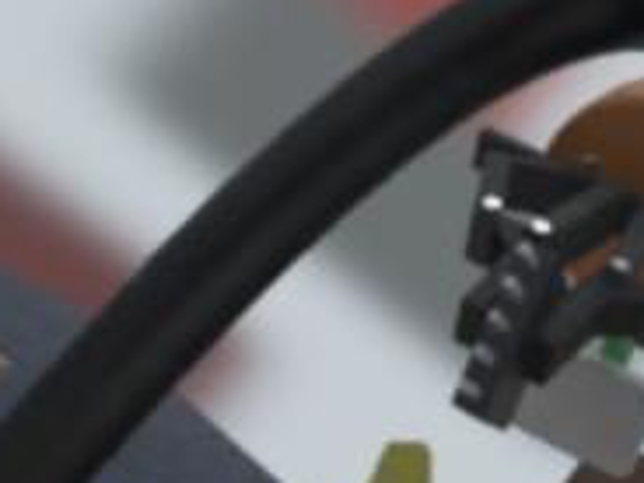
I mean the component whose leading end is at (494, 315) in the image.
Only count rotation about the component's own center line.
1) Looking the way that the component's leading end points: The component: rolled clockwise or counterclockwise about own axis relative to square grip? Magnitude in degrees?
6 degrees clockwise
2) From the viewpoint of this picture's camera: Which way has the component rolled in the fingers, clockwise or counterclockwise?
counterclockwise
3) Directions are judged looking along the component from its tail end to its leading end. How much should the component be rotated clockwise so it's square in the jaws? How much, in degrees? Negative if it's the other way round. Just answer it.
-6
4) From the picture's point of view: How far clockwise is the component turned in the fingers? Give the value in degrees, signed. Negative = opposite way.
-6
